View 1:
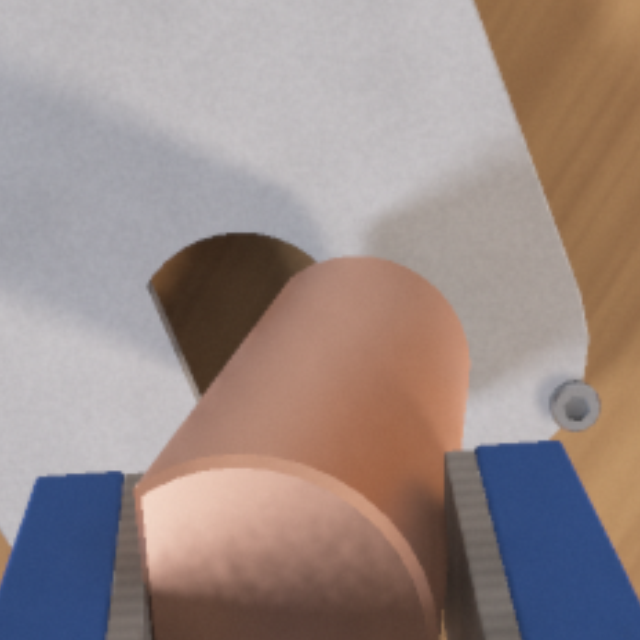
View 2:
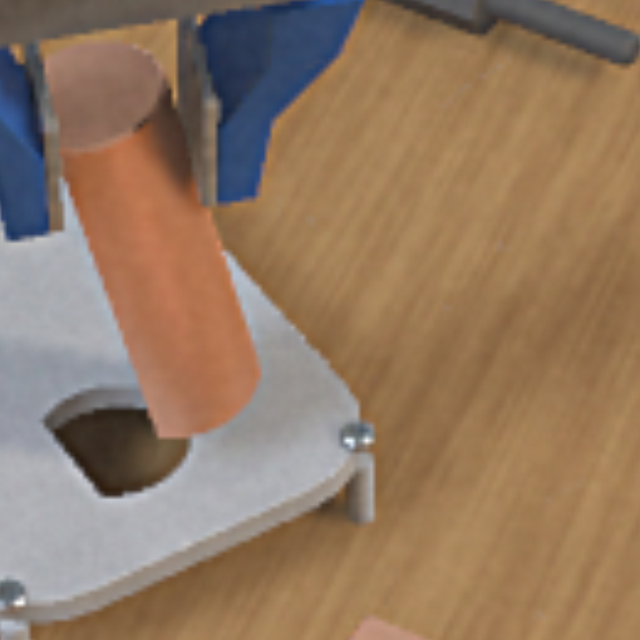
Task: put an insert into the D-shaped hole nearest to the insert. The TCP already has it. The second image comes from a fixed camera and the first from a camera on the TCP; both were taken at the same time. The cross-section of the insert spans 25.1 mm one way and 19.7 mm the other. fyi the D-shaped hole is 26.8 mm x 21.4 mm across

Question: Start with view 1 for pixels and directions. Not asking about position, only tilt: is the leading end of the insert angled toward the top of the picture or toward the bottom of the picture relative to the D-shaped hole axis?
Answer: Up

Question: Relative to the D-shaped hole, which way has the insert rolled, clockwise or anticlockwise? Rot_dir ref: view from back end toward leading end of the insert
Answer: Clockwise

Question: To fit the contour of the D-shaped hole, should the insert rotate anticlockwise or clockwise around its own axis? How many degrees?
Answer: Anticlockwise, 18 degrees

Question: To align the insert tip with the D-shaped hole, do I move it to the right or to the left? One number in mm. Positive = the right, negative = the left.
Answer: -13.6

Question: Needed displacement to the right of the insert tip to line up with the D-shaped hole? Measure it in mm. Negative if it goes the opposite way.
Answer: -13.6
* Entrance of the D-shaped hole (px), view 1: x=241, y=341
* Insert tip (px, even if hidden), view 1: x=359, y=362
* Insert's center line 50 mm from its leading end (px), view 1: x=290, y=533
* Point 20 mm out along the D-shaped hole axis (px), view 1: x=238, y=384
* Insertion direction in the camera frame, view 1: [-0.03, -0.20, 0.98]
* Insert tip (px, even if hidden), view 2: x=188, y=384
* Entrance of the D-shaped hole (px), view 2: x=112, y=440
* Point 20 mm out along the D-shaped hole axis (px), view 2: x=102, y=355
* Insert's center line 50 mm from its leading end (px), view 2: x=114, y=175
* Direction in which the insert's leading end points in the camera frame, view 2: [0.14, 0.66, 0.74]
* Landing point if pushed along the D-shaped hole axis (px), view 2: x=192, y=428
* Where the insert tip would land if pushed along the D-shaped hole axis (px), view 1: x=354, y=341

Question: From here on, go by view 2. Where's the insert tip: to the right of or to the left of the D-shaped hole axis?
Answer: Right

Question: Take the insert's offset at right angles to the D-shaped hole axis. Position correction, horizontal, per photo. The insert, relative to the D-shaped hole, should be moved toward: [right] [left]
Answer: Left
